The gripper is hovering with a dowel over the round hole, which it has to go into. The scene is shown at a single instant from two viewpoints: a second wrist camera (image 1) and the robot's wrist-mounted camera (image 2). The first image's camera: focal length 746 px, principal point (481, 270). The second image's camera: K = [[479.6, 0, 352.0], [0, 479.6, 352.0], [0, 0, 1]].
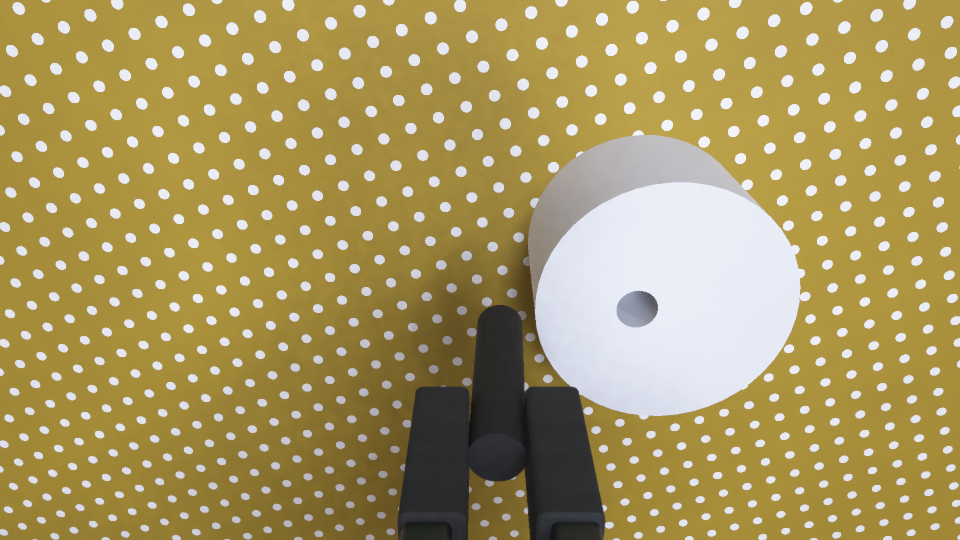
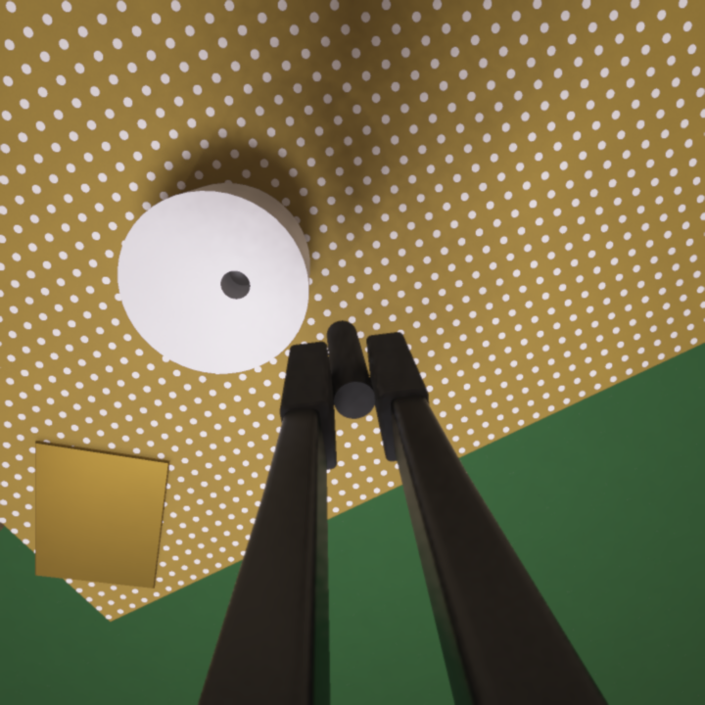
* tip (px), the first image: (499, 324)
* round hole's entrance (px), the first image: (637, 309)
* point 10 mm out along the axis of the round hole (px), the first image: (643, 326)
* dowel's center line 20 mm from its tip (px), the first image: (498, 372)
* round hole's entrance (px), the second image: (235, 285)
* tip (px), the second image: (341, 334)
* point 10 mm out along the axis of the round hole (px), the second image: (231, 292)
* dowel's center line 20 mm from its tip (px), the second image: (346, 358)
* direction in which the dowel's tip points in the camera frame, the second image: [-0.09, -0.38, 0.92]
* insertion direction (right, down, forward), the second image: [-0.07, -0.39, 0.92]
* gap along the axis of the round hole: 34 mm
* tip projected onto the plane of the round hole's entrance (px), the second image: (337, 305)
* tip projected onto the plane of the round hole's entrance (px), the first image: (498, 264)

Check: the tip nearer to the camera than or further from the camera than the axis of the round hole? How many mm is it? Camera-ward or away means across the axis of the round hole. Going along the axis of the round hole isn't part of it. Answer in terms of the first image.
22 mm nearer

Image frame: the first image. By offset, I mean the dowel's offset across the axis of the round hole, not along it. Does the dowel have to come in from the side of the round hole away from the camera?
No
